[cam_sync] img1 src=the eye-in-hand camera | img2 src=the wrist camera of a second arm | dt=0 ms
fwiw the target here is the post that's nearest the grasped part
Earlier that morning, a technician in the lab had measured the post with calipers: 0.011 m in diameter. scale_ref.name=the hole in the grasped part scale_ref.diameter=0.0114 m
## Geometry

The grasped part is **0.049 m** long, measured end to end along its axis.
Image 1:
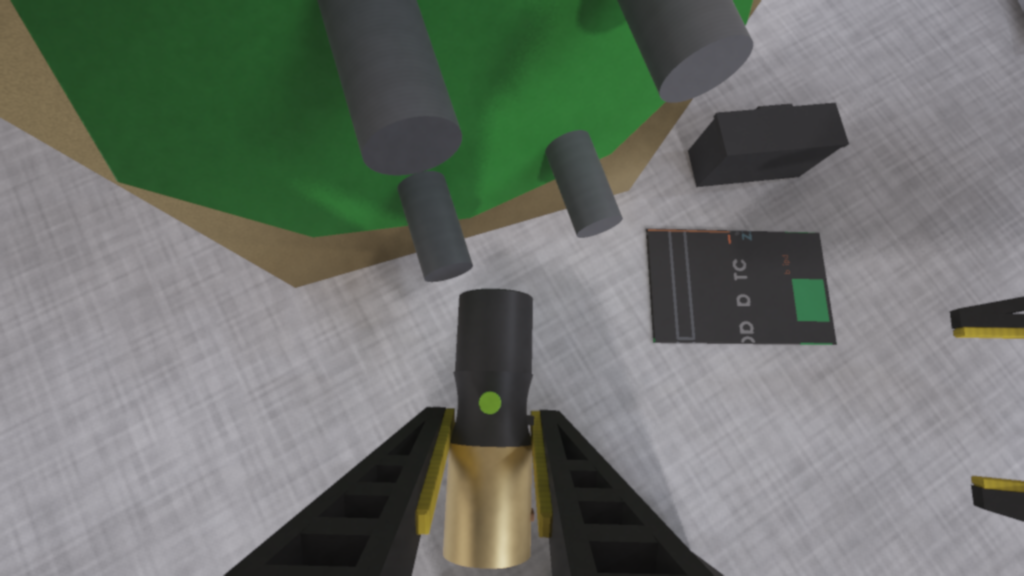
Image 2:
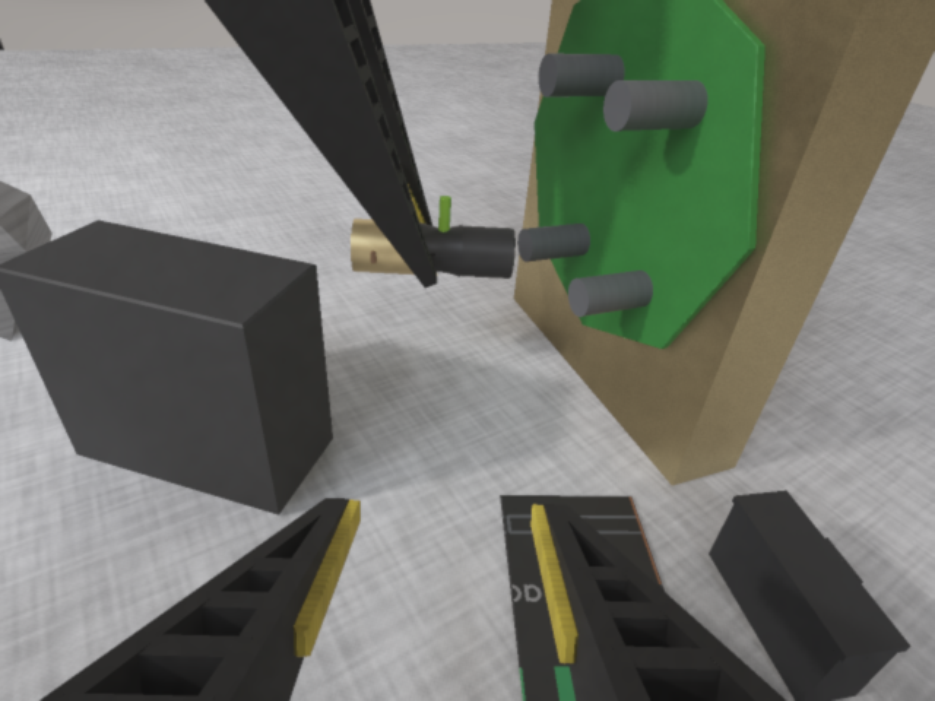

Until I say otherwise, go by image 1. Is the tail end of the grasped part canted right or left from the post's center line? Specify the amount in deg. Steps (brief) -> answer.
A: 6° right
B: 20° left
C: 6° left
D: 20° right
Leading end at [496, 296]
30 mm back along its center line: [490, 445]
If it were straight, that would be at [542, 437]
The difference has a component of 51.9 px left
At about 5.08 px/mm, that's 51.9 / 5.08 = 10.2 mm
Its tail end leans asin(10.2 / 30) = 20° that way, so its leading end points right
=> B

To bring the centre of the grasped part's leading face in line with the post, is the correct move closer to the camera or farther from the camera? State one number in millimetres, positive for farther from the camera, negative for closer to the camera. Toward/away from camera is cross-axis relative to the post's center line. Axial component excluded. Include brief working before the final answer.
Image 1: leading end at [496, 296], post at [449, 272]
Image 2: leading end at [511, 253], post at [524, 245]
Let g be the gap along the axis, d the offset away from image 1's camera, and s the offset to the right in image 1
s ≈ 8.0 mm
In image 1 it looks 7.7 mm out along the axis: 0.96 g + 0.27 d - 0.01 s = 7.7
In image 2 it looks 2.2 mm across the axis (down is positive): 0.91 d + 0.42 s = 2.2
Solving: g = 8.5 mm, d = -1.3 mm
=> 1.3

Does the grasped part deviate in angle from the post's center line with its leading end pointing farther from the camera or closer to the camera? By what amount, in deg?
farther, 1°

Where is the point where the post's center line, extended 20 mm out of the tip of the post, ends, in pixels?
[476, 361]

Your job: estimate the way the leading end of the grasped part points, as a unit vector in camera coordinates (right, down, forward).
[0.03, -0.97, 0.23]

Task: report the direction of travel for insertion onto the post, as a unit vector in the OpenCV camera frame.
[-0.31, -0.93, 0.20]

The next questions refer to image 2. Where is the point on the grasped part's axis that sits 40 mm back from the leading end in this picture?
[383, 246]

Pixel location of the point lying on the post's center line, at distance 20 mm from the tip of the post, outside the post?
[468, 251]

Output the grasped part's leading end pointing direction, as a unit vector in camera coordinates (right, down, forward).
[1.00, 0.04, 0.06]

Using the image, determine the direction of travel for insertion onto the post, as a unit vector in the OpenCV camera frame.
[0.93, -0.16, 0.33]

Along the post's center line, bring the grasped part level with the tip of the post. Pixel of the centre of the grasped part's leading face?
[536, 251]

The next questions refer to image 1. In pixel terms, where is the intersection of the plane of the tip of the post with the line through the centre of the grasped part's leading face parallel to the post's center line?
[484, 259]

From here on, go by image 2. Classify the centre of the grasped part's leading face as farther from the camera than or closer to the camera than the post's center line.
closer

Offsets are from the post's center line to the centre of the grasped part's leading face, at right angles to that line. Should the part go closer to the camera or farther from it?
Farther
